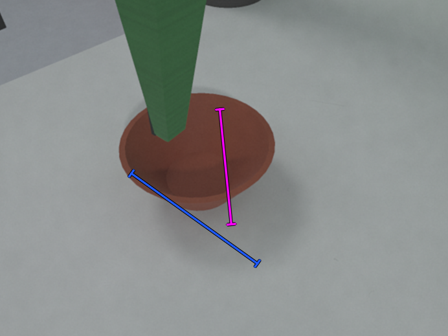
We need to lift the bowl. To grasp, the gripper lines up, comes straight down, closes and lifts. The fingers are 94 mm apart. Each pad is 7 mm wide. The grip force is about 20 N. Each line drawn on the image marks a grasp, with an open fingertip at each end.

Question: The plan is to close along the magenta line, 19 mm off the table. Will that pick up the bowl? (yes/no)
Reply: yes
